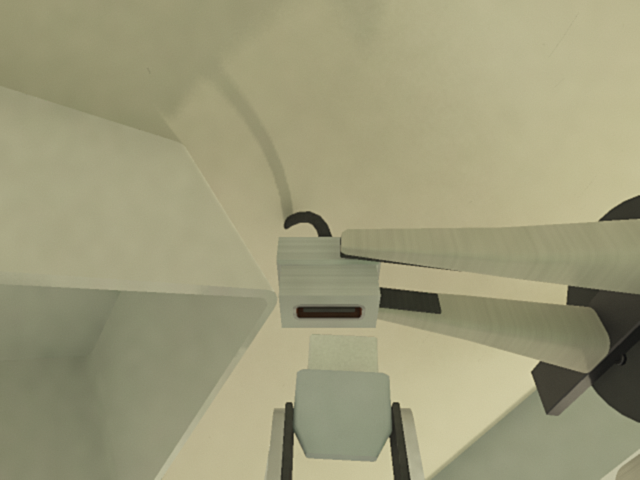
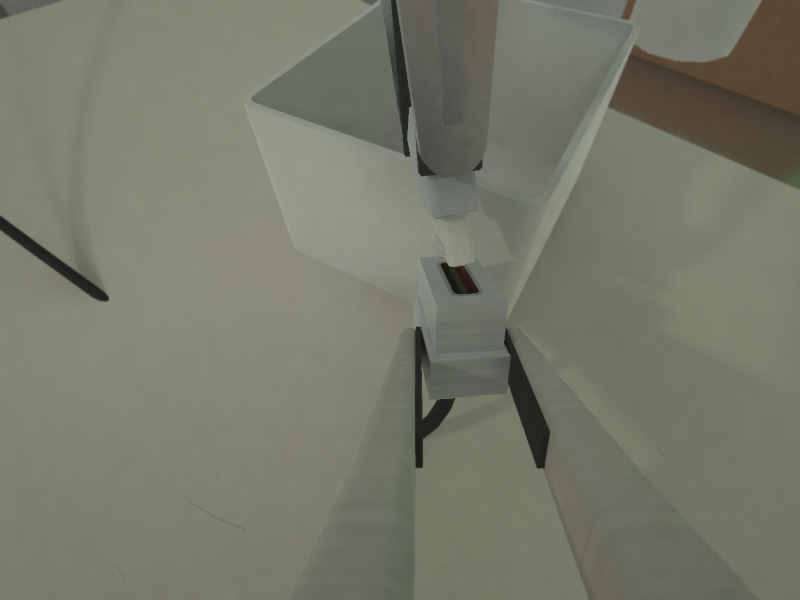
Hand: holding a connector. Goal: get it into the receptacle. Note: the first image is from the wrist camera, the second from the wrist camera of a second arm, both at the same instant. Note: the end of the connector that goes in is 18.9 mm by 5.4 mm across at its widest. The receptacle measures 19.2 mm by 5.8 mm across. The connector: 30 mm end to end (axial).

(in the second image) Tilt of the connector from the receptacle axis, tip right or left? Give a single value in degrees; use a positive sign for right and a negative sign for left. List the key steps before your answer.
Tip at [453, 252]
10 mm back along its center line: [446, 207]
If it were straight, that would be at [455, 207]
The difference has a component of 9.0 px left
At about 4.77 px/mm, that's 9.0 / 4.77 = 1.9 mm
Its tail end leans asin(1.9 / 10) = 11° that way, so its tip points right
Answer: 11
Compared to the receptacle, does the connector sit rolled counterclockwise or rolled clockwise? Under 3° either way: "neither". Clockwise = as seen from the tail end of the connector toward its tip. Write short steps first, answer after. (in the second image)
Across its tip, its midline runs from [441, 254] to [465, 249]
Matched to the receptacle, that would run from [441, 254] to [465, 249]
So it's rolled about 0°
Answer: neither
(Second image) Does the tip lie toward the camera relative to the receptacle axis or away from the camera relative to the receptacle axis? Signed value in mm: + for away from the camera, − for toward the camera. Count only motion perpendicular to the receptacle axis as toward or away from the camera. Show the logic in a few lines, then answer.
The second image: tip at [453, 252], receptacle at [458, 276]
The first image: tip at [343, 339], receptacle at [329, 312]
Let g be the gap along the axis, d the offset away from the second image's camera, and s the offset to the right in the second image
s ≈ -1.2 mm
In the second image it looks 5.4 mm out along the axis: 0.92 g + 0.39 d = 5.4
In the first image it looks 3.9 mm across the axis (right is positive): -0.97 d + 0.25 s = 3.9
Solving: g = 7.7 mm, d = -4.3 mm
Answer: -4.3
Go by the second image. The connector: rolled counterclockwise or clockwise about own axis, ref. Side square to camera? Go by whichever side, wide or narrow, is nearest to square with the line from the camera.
counterclockwise
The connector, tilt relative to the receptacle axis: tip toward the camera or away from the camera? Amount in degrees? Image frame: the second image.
0°
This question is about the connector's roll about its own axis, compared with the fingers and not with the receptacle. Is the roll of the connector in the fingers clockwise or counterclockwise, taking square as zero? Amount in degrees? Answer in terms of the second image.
0°
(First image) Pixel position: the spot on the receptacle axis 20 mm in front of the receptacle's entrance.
[330, 374]
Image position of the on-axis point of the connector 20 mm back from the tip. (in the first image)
[341, 412]
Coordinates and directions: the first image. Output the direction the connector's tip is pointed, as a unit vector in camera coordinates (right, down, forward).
[0.05, -0.79, 0.61]
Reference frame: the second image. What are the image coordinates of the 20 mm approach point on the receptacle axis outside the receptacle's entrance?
[462, 191]
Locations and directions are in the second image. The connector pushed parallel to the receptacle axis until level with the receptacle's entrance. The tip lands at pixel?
[452, 284]
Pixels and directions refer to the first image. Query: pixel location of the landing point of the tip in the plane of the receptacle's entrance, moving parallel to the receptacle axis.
[342, 317]
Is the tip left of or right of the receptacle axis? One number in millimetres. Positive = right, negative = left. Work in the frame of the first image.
3.8
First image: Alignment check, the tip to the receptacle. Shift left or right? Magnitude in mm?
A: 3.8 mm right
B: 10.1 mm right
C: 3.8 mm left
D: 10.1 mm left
C
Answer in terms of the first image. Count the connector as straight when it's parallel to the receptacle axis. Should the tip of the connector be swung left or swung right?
It should be swung left.
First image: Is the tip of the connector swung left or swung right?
It's swung right.
